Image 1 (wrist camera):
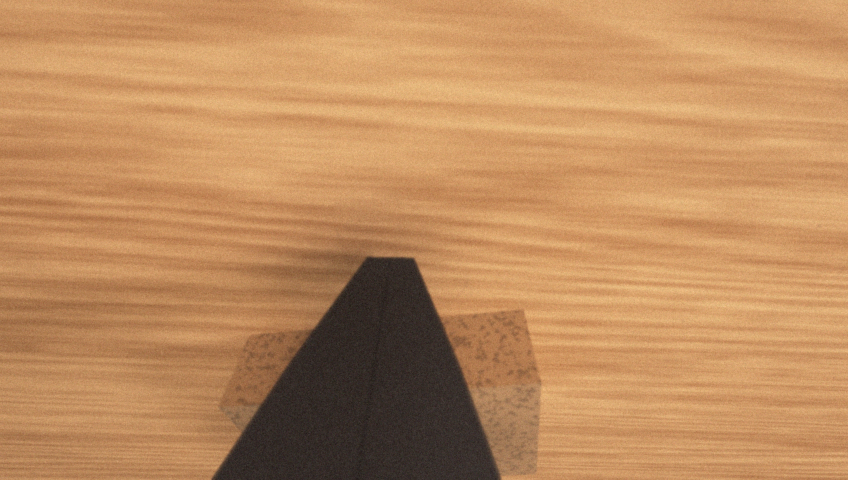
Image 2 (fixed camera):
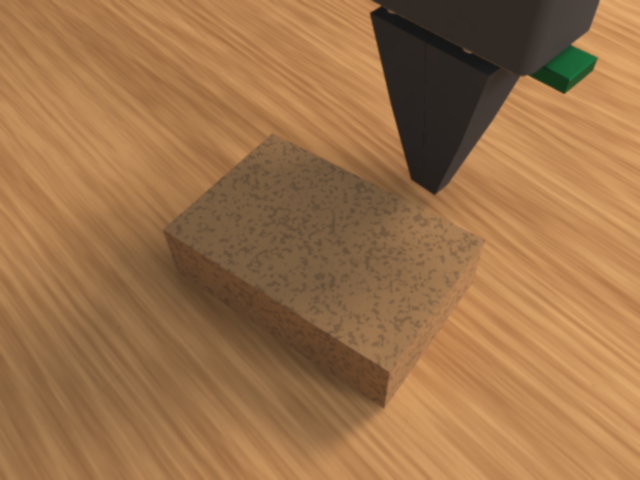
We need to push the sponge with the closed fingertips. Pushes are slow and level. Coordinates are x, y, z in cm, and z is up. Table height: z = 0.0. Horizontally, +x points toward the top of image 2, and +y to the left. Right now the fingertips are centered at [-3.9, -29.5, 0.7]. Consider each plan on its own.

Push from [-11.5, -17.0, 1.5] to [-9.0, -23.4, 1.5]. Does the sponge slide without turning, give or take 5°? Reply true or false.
false

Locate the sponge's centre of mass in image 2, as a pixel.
[322, 257]

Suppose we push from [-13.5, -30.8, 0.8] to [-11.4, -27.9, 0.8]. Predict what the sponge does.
It slides along with almost no turn.

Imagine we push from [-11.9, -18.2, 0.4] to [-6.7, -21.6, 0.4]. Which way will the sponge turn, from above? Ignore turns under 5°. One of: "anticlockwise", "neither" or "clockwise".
clockwise

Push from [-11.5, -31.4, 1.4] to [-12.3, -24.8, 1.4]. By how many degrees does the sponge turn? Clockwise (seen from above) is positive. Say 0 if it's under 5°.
26

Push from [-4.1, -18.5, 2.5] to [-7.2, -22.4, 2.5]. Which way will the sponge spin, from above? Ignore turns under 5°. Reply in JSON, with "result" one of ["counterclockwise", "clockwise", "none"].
{"result": "none"}
